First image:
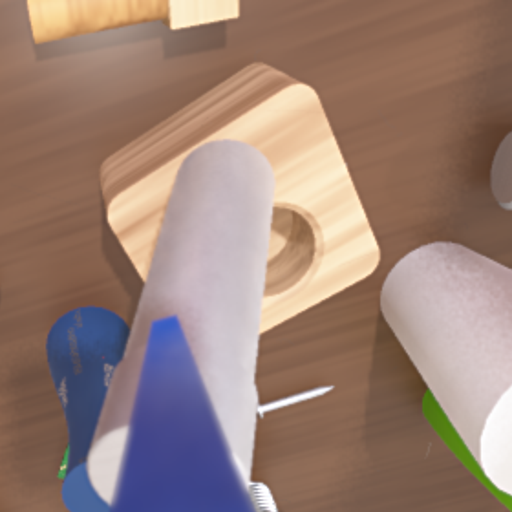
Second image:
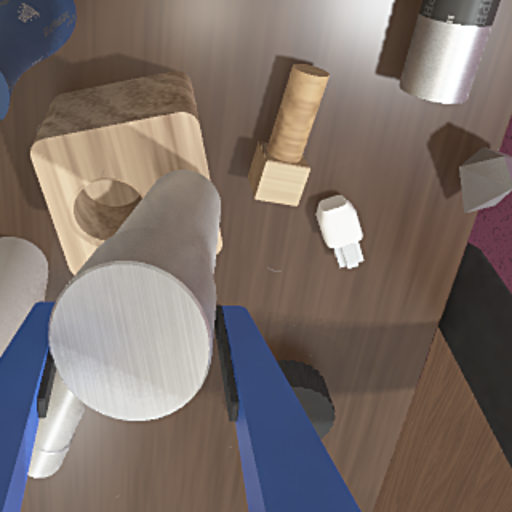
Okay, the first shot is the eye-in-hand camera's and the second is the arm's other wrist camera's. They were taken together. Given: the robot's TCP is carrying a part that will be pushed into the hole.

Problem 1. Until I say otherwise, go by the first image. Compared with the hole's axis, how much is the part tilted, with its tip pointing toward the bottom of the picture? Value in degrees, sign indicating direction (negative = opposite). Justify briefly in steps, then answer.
Tip at x=224, y=183
50 mm back along its center line: x=202, y=293
If it were straight, that would be at x=269, y=244
The difference has a component of 54.5 px toward the bottom of the picture
At about 4.33 px/mm, that's 54.5 / 4.33 = 12.6 mm
Its back end leans asin(12.6 / 50) = 15° that way, so its tip points toward the top of the picture
Answer: -15

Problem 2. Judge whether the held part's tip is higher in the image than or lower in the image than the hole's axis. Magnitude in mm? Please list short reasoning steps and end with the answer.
Tip at x=224, y=183, hole at x=270, y=255
Gap along the axis ≈ 7.9 mm
Pushed straight in, it lands at x=219, y=176
Its miss has a component of 80.6 px toward the top of the picture
Scale that way ≈ 3.44 px/mm
Offset = 80.6 / 3.44 = 23.4 mm
Answer: higher, 23.4 mm

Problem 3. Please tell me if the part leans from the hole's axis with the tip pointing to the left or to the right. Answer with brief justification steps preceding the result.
Tip at x=224, y=183
50 mm back along its center line: x=202, y=293
If it were straight, that would be at x=269, y=244
The difference has a component of 56.8 px to the left
At about 4.44 px/mm, that's 56.8 / 4.44 = 12.8 mm
Its back end leans asin(12.8 / 50) = 15° that way, so its tip points to the right
Answer: right
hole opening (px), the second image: x=109, y=214
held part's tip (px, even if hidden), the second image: x=184, y=205
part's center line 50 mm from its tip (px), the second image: x=167, y=246
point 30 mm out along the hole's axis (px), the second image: x=102, y=263
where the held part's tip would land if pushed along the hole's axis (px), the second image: x=183, y=193

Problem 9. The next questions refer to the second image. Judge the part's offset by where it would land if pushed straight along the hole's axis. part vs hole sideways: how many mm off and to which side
28.0 mm, right

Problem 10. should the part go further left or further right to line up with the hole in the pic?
further left

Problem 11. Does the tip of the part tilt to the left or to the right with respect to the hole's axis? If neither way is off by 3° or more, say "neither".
right

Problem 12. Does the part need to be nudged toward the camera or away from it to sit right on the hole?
Away from it

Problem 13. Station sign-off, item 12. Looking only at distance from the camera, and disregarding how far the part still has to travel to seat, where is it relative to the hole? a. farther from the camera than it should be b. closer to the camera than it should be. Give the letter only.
b
